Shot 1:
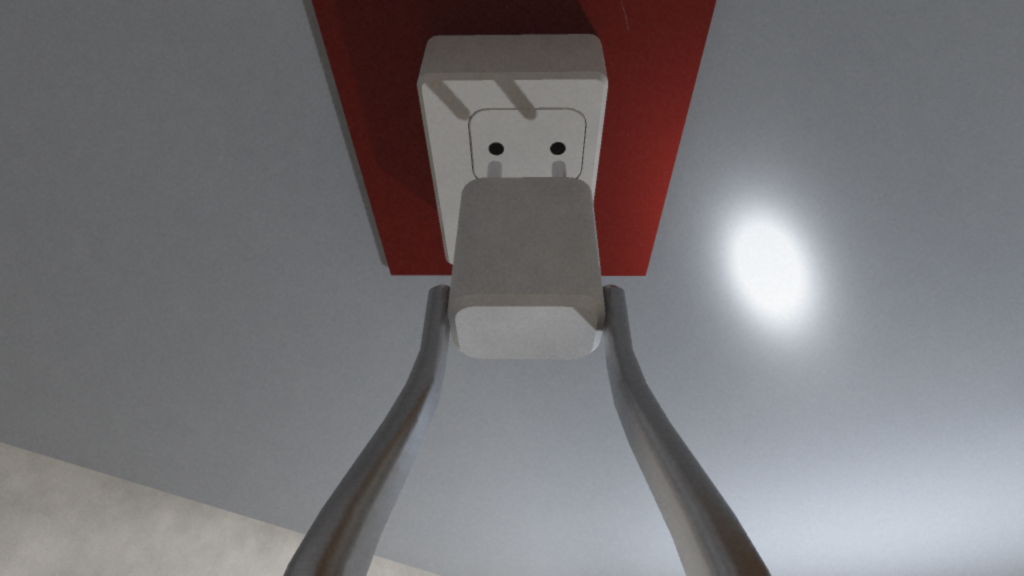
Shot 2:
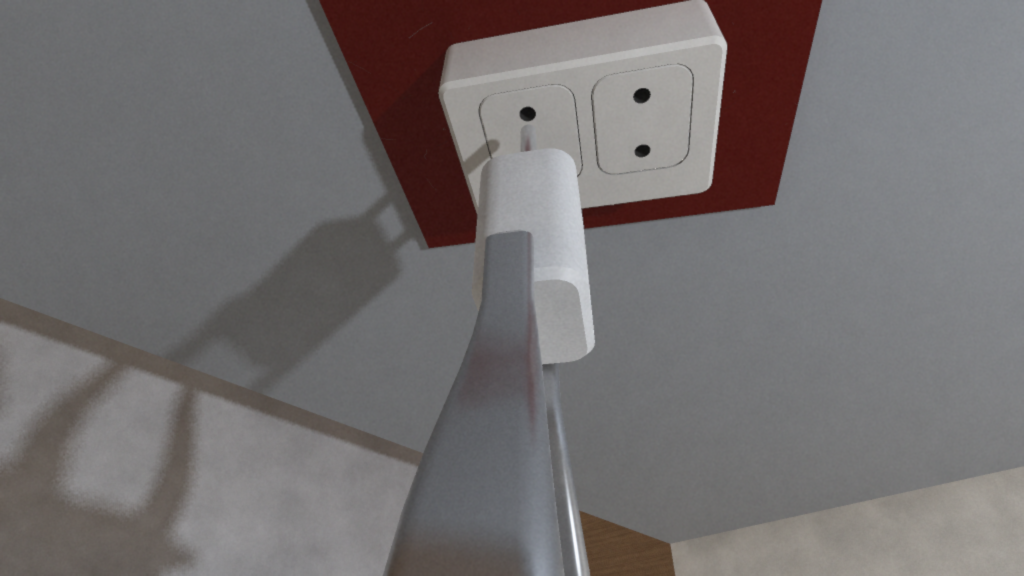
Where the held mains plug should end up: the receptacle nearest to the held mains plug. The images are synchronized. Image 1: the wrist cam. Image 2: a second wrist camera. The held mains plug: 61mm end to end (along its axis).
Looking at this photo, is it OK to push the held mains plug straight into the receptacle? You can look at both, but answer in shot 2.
Yes. It's lined up and straight, so slide it straight in.
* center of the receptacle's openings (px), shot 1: [527, 148]
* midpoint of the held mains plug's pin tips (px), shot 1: [526, 165]
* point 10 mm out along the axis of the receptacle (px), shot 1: [527, 169]
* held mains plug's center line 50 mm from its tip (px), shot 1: [526, 295]
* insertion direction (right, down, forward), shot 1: [0.02, -0.77, 0.64]
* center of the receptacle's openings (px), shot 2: [532, 141]
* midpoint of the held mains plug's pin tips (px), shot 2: [533, 157]
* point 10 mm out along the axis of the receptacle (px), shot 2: [533, 161]
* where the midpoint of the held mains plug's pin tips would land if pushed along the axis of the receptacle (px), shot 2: [533, 141]
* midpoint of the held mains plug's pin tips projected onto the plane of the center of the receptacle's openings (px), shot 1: [526, 149]
